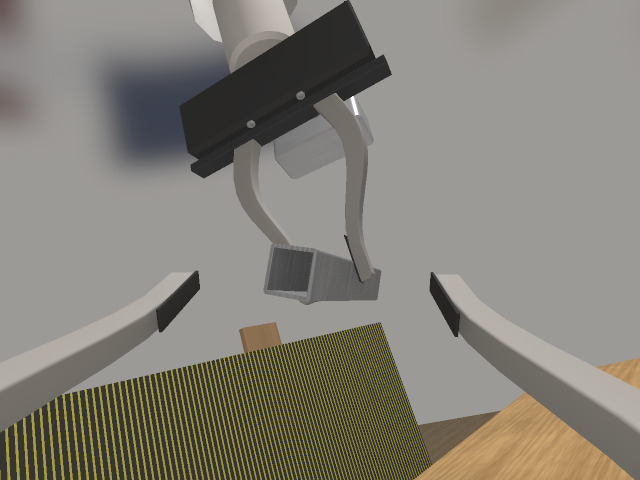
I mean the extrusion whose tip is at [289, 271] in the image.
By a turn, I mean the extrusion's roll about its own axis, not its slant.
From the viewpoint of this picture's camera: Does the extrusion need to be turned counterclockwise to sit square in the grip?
yes
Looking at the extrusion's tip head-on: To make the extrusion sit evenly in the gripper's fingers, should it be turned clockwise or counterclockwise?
counterclockwise
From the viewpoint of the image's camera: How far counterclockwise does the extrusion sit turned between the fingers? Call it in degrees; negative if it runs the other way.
-30
